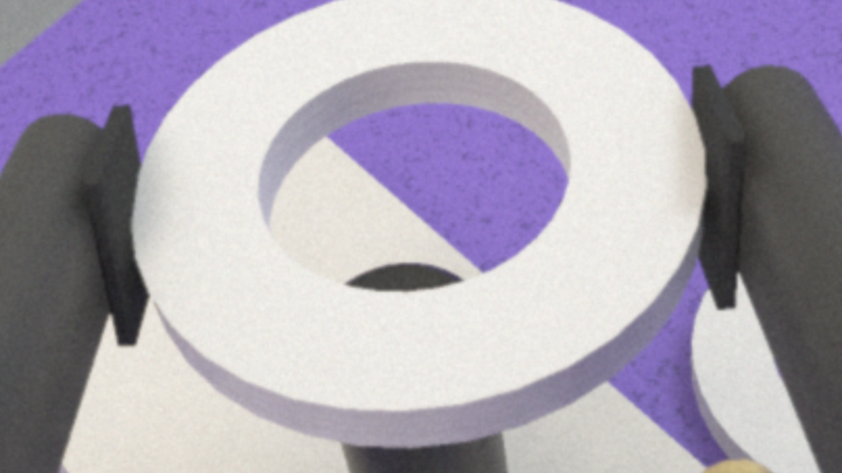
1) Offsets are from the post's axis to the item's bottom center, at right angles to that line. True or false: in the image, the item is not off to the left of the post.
True
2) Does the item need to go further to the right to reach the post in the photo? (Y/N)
N
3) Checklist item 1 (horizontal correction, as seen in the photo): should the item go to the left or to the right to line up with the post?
Left
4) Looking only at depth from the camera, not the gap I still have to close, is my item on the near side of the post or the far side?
It's on the far side.
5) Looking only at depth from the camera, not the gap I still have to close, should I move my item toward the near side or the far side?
Toward the near side.
